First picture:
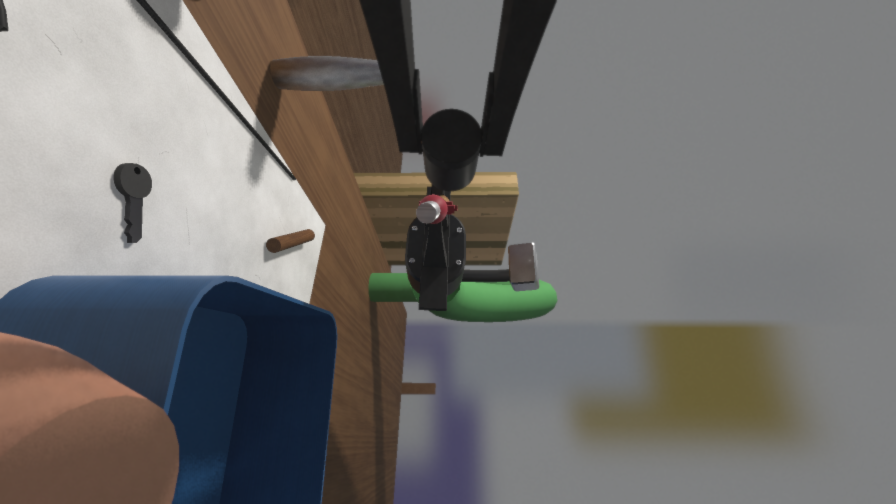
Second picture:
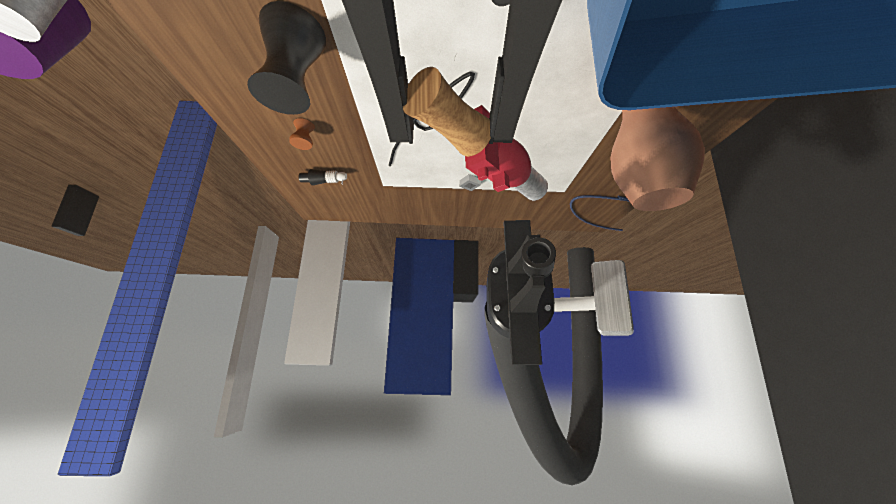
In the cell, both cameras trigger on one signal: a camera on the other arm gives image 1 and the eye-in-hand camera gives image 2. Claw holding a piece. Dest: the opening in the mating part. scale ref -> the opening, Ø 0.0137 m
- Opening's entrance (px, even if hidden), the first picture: (450, 168)
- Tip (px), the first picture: (426, 213)
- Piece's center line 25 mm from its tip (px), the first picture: (431, 210)
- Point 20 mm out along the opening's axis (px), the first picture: (449, 188)
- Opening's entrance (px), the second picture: (538, 252)
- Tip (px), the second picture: (536, 188)
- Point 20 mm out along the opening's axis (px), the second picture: (539, 240)
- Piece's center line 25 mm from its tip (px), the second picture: (512, 168)
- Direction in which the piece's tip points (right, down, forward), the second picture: [0.61, 0.21, 0.76]
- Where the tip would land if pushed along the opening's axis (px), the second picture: (536, 234)
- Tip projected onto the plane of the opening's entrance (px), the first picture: (419, 165)

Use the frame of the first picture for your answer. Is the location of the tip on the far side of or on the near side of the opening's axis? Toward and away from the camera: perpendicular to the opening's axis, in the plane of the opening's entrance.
Far side

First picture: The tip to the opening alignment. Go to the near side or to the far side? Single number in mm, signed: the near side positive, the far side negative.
1.7

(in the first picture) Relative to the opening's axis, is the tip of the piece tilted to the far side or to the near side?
Near side

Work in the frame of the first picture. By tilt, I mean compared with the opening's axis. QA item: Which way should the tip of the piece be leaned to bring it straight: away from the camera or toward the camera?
The tip should be leaned 24° away from the camera.

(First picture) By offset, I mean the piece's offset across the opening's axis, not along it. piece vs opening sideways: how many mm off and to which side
12.5 mm, left

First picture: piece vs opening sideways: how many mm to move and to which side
12.5 mm, right

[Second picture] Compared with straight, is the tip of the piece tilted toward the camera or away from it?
The tip is tilted 7° away from the camera.
